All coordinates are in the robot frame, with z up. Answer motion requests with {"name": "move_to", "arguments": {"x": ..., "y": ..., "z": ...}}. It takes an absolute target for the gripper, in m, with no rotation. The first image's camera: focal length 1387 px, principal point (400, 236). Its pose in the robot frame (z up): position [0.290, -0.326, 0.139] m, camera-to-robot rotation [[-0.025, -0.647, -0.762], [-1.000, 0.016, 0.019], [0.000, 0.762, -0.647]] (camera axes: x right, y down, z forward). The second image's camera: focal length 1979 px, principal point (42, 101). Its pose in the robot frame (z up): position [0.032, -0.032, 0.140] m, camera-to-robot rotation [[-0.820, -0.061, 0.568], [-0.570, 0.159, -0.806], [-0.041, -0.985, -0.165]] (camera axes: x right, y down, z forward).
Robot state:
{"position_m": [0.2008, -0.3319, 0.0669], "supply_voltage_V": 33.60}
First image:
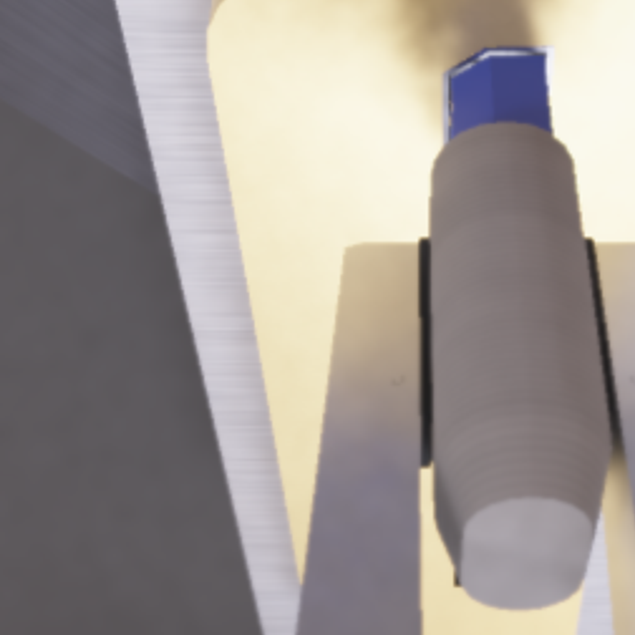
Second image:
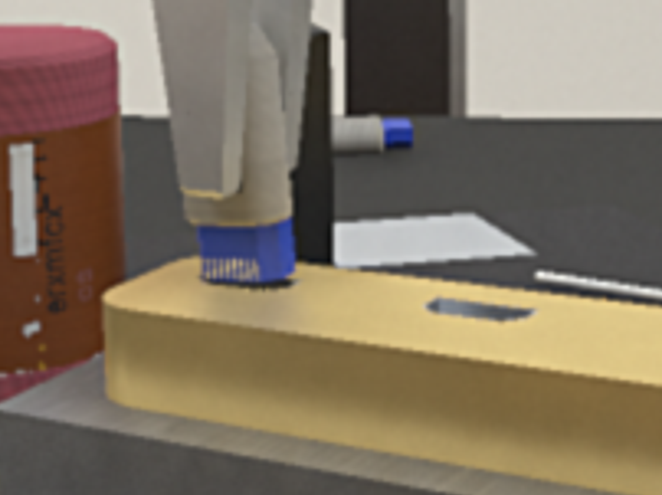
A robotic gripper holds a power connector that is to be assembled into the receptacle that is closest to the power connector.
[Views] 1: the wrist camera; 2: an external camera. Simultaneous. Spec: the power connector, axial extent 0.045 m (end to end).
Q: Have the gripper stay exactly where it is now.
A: {"name": "move_to", "arguments": {"x": 0.2008, "y": -0.3319, "z": 0.0669}}
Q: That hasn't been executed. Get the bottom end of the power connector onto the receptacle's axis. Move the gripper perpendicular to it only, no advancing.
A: {"name": "move_to", "arguments": {"x": 0.2006, "y": -0.3321, "z": 0.0669}}
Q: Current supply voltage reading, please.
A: 33.60 V
